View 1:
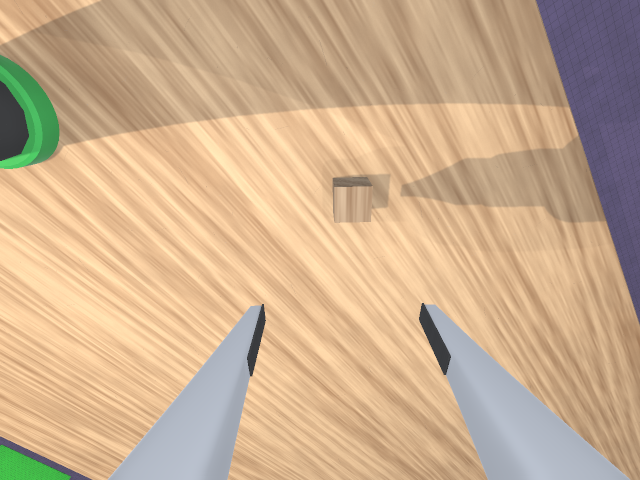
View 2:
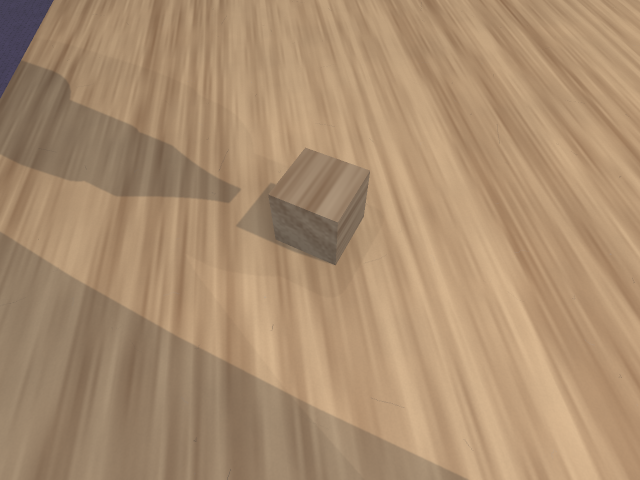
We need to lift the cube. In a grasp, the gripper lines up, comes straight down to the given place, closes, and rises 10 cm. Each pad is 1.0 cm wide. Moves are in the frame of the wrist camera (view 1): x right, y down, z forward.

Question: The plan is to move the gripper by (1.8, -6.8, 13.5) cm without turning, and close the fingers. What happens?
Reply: It's held firmly, and lifts cleanly.

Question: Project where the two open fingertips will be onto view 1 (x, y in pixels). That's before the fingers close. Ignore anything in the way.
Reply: (312, 204) and (389, 203)

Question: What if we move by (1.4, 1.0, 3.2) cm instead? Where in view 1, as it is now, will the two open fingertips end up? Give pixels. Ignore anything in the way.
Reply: (299, 315) and (424, 314)

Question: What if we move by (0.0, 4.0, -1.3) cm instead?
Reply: (258, 415) and (431, 414)

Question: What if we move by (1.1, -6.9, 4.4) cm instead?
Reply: (296, 184) and (412, 183)

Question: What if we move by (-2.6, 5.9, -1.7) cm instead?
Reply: (192, 468) and (370, 467)
